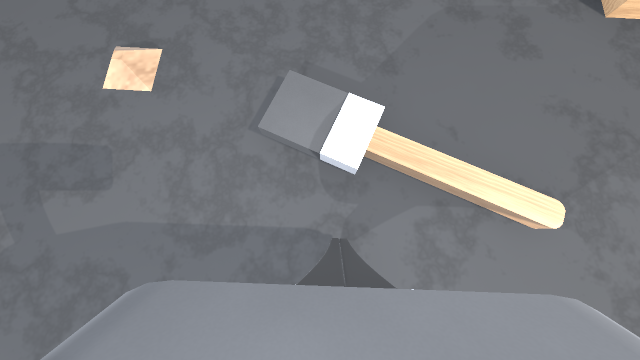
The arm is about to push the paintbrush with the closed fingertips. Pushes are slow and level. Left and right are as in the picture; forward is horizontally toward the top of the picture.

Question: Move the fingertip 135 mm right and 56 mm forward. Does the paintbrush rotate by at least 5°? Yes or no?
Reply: Yes

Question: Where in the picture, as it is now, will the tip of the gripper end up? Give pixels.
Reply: (546, 155)

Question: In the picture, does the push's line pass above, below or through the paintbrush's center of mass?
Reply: Below it
